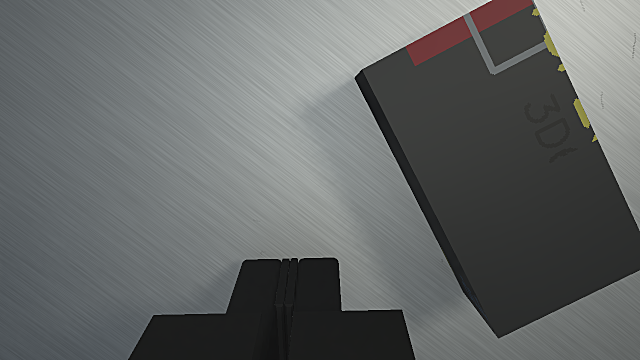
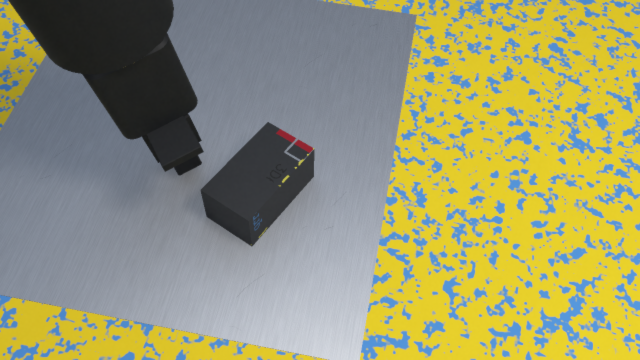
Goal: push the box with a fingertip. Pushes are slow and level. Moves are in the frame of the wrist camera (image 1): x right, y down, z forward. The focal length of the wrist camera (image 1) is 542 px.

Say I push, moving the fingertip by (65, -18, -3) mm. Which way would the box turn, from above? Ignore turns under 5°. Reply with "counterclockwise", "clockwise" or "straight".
counterclockwise
